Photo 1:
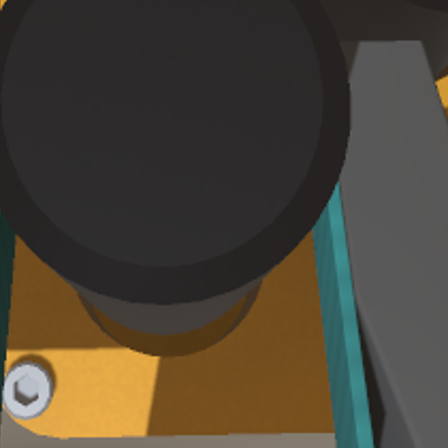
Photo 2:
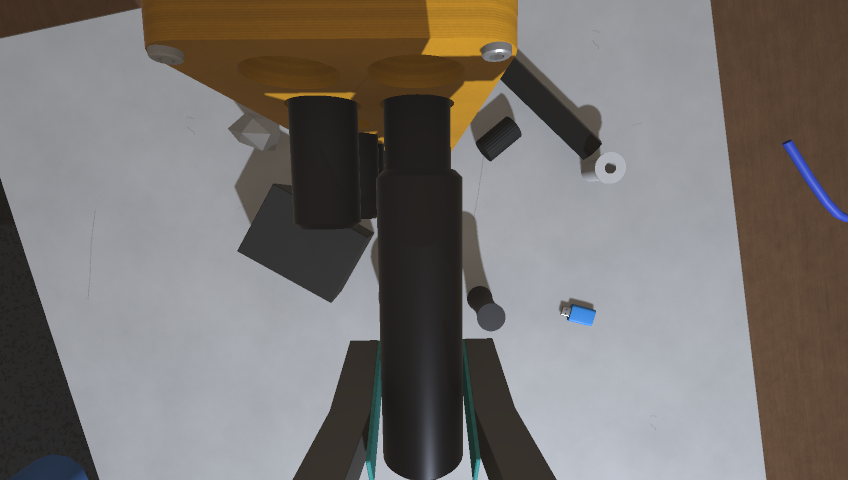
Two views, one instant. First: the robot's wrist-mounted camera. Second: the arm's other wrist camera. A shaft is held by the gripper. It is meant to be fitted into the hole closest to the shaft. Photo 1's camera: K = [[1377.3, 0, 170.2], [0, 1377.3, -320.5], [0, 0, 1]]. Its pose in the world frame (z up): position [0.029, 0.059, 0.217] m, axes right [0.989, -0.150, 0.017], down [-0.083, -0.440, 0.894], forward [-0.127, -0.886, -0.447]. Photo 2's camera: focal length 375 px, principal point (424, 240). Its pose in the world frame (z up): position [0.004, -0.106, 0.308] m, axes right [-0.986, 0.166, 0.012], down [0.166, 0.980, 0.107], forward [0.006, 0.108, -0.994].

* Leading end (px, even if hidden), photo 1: (164, 222)
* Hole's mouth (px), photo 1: (167, 246)
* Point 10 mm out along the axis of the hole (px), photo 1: (167, 240)
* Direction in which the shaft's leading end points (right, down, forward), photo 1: [0.00, 0.45, 0.89]
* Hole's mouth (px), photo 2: (416, 73)
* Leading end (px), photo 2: (419, 170)
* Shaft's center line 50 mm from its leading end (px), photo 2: (421, 342)
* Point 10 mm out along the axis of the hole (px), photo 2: (416, 111)
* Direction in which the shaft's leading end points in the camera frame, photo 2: [-0.01, -0.99, -0.11]
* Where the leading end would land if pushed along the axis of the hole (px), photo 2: (417, 74)
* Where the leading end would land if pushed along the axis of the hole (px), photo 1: (164, 240)
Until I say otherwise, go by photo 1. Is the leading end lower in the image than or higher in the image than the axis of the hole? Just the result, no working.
Higher
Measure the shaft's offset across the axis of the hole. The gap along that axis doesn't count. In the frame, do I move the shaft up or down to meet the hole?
down
